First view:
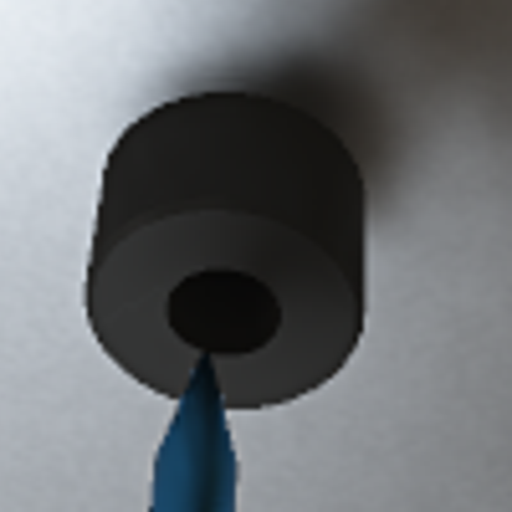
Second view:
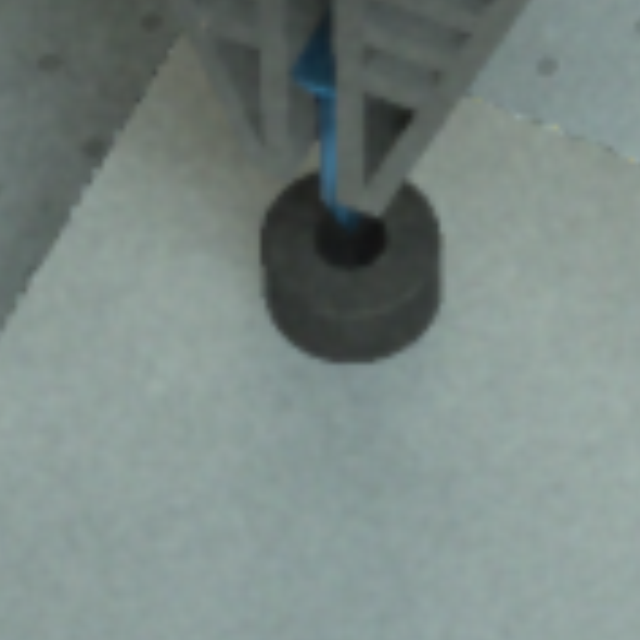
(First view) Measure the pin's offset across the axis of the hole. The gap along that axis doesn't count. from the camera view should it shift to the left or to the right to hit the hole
to the right
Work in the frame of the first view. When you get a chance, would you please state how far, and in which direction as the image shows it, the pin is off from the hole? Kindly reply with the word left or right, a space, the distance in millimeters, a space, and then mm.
left 0.7 mm
